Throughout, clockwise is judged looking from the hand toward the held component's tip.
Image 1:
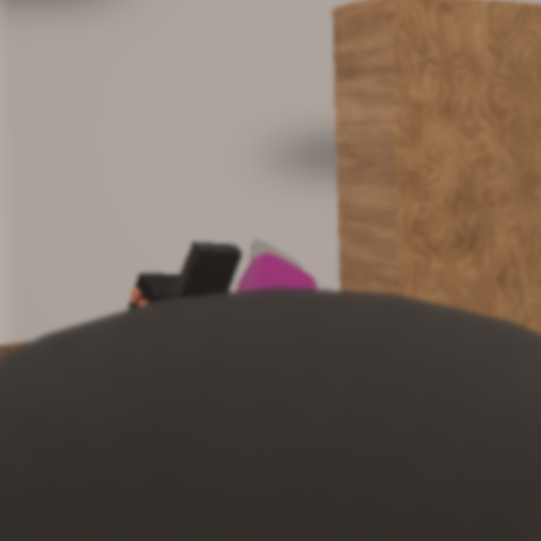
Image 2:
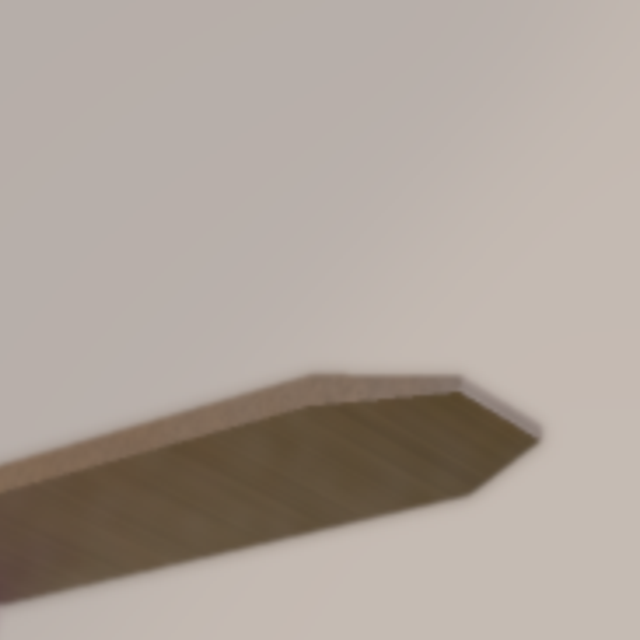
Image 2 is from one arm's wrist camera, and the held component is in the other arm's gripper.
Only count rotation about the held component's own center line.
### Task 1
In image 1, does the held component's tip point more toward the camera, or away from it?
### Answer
away

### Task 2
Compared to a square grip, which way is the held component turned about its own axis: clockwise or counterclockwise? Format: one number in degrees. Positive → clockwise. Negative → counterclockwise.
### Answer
31.7
